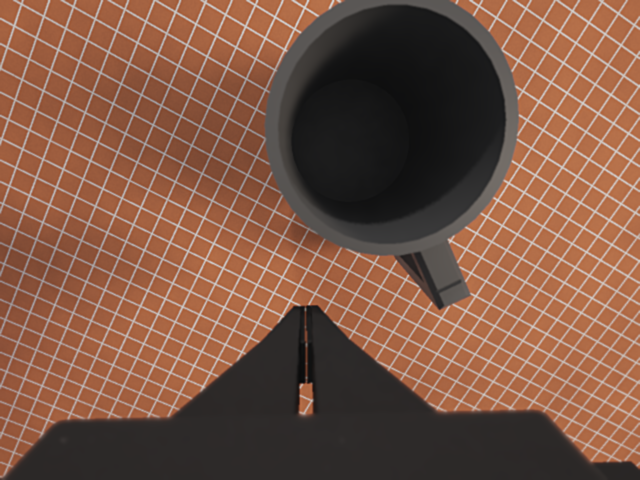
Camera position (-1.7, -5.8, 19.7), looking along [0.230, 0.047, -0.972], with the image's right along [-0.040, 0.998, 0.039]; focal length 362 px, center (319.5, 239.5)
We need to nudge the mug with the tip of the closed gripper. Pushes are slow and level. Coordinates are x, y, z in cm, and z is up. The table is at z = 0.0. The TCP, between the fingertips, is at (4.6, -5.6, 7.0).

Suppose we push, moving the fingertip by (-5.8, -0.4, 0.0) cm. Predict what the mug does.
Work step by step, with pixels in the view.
The push goes from (305, 323) to (300, 167).
In the view, it goes mostly up.
The center of mass is at (368, 154). Projected to the push's height, it's at (381, 155).
The push's line passes left of the center of mass.
Pushing up, left of the center of mass, turns it clockwise.
Answer: It slides, and turns clockwise by about 35° (seen from above).
